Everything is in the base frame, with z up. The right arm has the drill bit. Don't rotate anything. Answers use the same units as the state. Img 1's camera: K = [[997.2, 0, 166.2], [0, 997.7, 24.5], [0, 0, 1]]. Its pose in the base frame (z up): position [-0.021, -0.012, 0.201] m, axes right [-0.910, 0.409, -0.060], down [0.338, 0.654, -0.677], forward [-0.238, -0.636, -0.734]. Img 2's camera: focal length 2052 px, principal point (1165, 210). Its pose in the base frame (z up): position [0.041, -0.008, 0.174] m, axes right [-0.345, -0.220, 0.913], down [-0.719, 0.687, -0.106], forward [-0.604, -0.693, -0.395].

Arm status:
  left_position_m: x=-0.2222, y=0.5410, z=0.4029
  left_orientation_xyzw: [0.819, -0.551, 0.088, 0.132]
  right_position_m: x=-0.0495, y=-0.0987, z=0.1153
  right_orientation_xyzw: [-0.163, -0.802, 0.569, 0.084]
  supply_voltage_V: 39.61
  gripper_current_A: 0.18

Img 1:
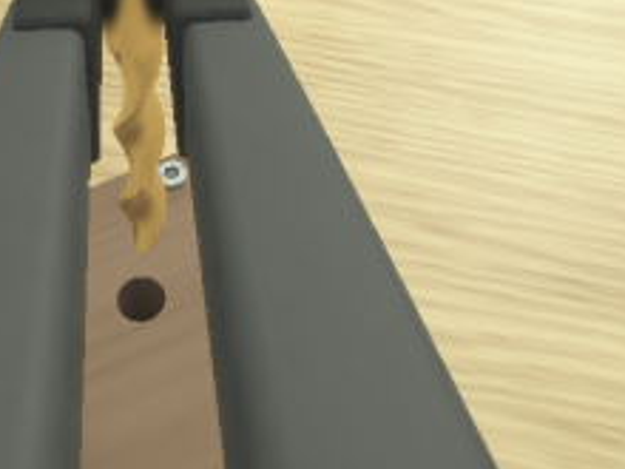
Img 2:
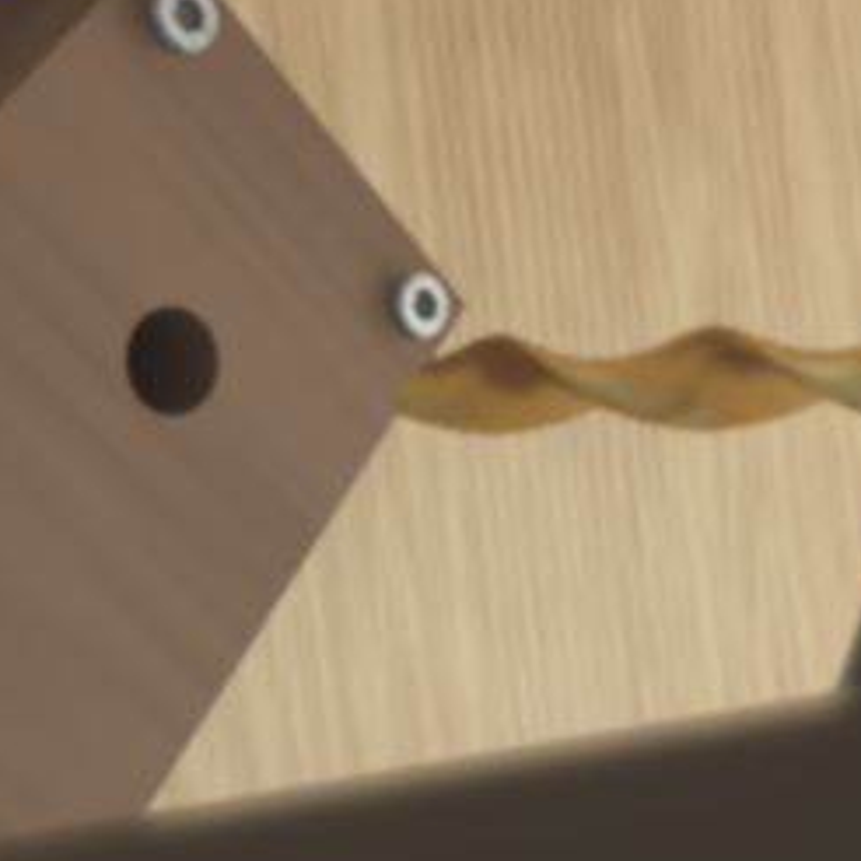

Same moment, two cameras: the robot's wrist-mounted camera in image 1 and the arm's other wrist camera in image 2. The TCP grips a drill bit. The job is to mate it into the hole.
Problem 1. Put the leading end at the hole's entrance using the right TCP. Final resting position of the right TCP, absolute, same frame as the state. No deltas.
x=-0.0485, y=-0.1036, z=0.0850
